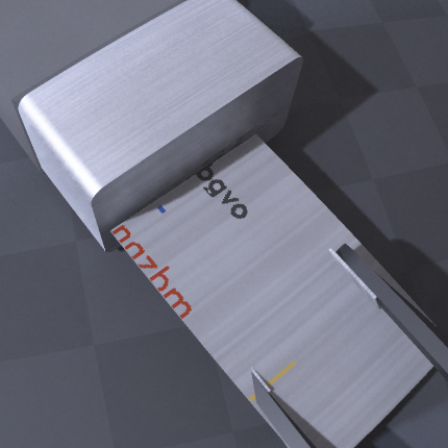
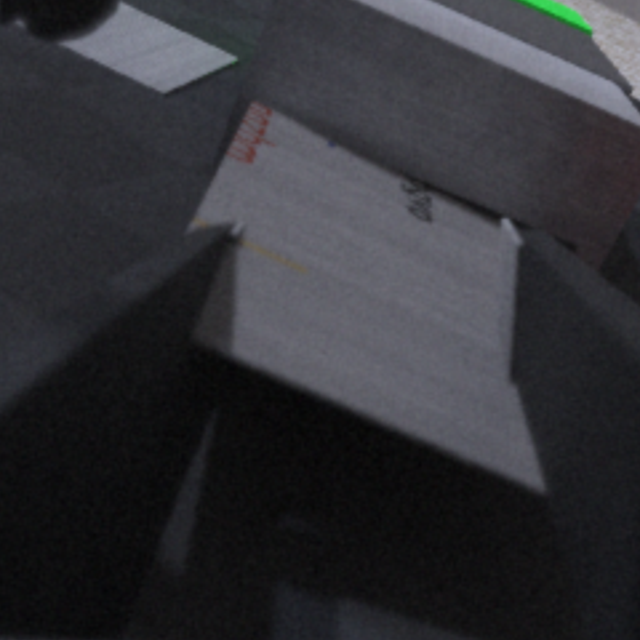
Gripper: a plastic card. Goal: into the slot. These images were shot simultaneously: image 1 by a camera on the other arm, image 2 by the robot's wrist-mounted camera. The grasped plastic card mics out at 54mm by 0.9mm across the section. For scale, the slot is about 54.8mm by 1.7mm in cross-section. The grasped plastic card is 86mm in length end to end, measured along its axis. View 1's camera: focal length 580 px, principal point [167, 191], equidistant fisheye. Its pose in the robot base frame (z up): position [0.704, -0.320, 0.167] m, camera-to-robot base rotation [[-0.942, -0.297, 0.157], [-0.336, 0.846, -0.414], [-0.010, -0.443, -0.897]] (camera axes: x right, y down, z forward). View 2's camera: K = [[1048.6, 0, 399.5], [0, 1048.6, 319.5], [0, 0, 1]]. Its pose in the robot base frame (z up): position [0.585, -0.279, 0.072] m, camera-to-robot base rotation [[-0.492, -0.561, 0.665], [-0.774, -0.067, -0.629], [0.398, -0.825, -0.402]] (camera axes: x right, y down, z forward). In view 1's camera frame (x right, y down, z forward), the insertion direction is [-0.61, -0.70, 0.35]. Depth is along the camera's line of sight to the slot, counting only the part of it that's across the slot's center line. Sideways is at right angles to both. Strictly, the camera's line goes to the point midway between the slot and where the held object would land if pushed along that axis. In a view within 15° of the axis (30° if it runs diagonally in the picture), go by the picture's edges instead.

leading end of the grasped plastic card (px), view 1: [187, 179]
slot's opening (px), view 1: [211, 158]
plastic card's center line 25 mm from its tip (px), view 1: [243, 243]
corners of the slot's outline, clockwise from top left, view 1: [138, 208], [277, 111], [276, 114], [139, 211]
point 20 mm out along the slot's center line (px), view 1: [256, 207]
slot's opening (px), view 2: [442, 194]
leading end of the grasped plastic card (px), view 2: [391, 170]
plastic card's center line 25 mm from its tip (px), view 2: [390, 220]
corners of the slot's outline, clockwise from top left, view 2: [306, 132], [575, 244], [571, 252], [302, 141]
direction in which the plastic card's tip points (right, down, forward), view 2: [0.00, -0.44, 0.90]
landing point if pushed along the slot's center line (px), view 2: [391, 168]
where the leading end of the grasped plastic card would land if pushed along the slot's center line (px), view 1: [184, 176]
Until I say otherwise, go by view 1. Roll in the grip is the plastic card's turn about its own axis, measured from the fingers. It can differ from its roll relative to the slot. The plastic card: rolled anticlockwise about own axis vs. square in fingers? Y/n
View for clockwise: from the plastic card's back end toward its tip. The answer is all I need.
no
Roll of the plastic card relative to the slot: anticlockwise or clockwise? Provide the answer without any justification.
clockwise
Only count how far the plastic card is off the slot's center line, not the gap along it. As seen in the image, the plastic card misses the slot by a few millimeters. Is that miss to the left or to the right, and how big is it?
To the left, 9.5 mm
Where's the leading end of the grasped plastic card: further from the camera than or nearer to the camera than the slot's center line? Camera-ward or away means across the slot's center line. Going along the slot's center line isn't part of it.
nearer
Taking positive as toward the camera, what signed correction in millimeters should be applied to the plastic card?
-4.4 mm
